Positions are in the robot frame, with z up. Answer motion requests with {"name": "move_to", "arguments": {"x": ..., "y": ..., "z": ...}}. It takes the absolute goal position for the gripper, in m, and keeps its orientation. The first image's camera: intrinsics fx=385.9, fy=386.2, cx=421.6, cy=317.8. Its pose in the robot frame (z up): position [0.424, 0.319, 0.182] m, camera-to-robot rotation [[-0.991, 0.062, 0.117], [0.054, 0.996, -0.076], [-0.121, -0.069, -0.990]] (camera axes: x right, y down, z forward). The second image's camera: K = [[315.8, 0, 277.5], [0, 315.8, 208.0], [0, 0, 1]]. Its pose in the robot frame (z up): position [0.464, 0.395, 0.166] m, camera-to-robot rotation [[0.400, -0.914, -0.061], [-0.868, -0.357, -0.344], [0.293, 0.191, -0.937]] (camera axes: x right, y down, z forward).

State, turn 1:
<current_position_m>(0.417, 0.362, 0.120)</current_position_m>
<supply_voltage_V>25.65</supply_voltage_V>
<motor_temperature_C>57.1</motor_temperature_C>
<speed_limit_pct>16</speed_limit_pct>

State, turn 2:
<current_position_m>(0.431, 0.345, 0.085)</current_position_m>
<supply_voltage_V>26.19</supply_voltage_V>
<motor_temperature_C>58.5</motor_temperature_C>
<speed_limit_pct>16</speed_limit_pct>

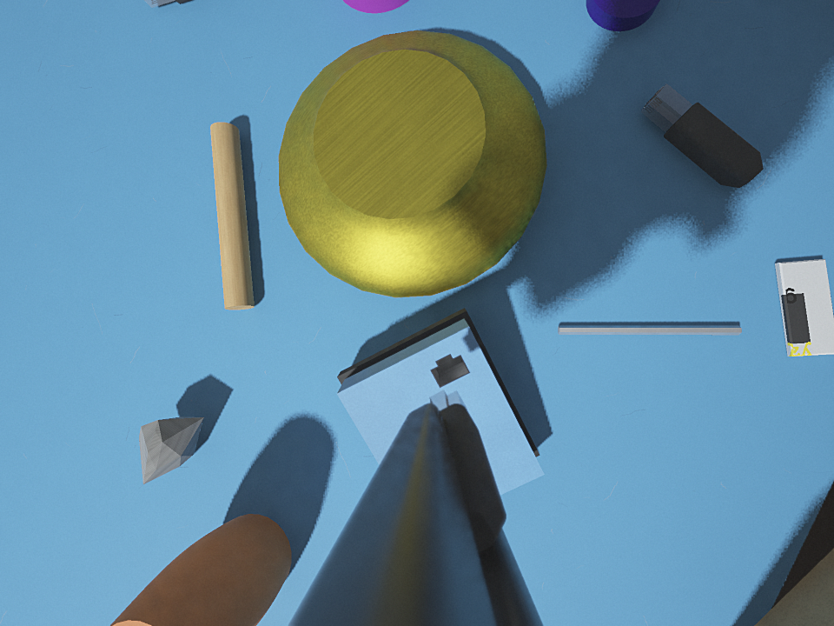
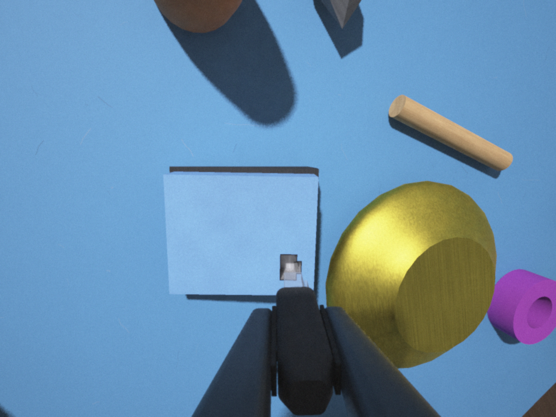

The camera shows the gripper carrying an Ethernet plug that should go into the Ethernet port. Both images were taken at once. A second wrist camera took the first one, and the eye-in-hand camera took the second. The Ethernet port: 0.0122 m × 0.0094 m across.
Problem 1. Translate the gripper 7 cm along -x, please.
{"name": "move_to", "arguments": {"x": 0.361, "y": 0.345, "z": 0.085}}

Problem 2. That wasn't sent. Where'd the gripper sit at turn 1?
(0.417, 0.362, 0.120)

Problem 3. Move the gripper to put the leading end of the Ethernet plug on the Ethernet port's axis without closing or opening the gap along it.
{"name": "move_to", "arguments": {"x": 0.427, "y": 0.343, "z": 0.085}}
